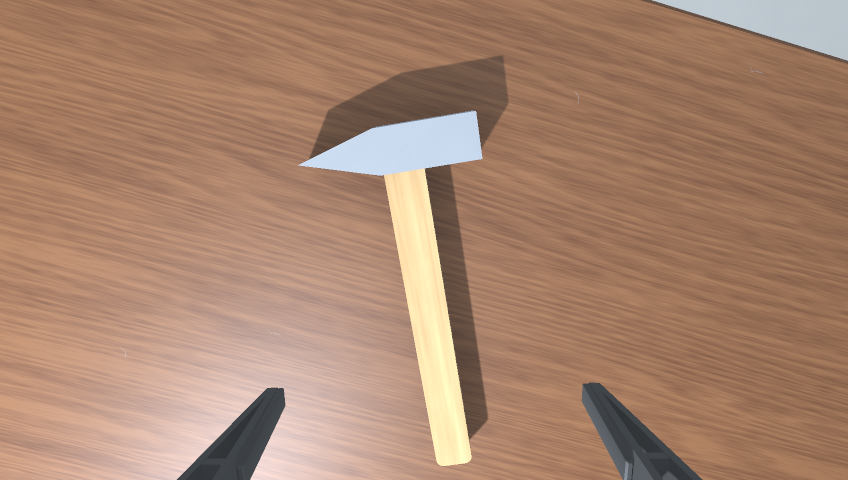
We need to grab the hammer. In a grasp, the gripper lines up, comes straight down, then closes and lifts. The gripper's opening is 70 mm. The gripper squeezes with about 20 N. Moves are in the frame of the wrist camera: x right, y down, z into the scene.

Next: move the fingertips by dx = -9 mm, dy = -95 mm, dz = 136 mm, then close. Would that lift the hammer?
No.

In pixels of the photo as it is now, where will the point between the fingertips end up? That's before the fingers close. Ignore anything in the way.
(409, 123)

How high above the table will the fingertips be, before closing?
7 mm
